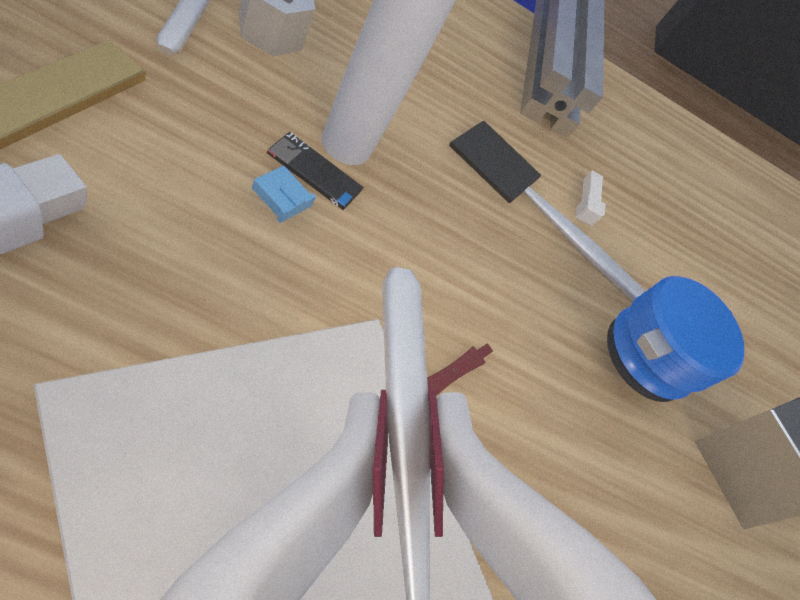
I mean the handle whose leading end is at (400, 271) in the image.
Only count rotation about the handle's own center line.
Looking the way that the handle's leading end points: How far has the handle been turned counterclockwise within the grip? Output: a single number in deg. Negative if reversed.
-24
